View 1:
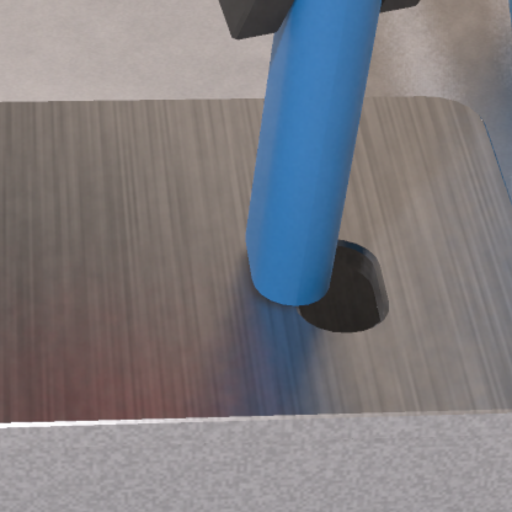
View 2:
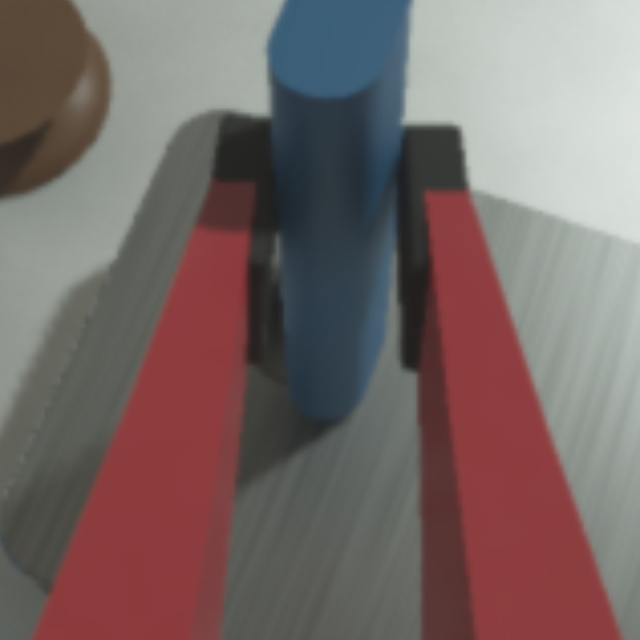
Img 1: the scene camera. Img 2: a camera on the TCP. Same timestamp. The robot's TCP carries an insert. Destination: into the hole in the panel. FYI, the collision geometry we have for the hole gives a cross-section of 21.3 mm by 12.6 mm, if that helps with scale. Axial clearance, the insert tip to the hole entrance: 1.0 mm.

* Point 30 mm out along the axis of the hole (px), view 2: [306, 232]
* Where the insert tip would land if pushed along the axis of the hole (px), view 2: [337, 359]
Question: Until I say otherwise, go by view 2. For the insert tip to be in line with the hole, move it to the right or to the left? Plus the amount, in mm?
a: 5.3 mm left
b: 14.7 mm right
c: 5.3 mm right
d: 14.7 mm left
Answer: a
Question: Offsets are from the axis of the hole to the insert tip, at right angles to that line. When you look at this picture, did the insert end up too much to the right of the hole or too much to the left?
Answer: right
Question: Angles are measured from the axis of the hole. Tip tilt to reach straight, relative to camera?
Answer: 5° away from the camera.
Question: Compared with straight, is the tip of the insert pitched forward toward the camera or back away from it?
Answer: The tip is pitched forward toward the camera.
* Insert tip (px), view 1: [286, 259]
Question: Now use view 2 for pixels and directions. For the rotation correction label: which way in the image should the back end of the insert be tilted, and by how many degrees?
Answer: Right, 2°
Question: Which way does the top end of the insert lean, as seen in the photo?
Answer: Left
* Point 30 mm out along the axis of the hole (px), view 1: [354, 112]
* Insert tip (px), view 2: [337, 357]
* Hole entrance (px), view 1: [337, 284]
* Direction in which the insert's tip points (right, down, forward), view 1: [-0.10, 0.72, 0.69]
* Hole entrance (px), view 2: [304, 314]
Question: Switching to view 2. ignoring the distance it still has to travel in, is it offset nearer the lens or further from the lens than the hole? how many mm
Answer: nearer the lens, 6.9 mm
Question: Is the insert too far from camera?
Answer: No
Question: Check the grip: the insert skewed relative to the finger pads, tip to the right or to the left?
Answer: Right
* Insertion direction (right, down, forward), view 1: [-0.04, 0.77, 0.64]
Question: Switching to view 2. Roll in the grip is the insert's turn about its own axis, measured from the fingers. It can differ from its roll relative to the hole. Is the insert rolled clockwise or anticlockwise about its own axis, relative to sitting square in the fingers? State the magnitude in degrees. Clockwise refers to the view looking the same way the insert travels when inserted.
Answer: Clockwise, 17 deg
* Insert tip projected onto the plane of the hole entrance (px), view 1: [286, 265]
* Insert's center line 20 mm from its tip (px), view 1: [304, 153]
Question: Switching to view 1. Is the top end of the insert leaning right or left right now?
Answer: Right
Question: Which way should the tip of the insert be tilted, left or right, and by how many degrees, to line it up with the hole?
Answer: Right, 4 degrees
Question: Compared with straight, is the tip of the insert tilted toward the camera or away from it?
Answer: The tip is tilted 4° away from the camera.
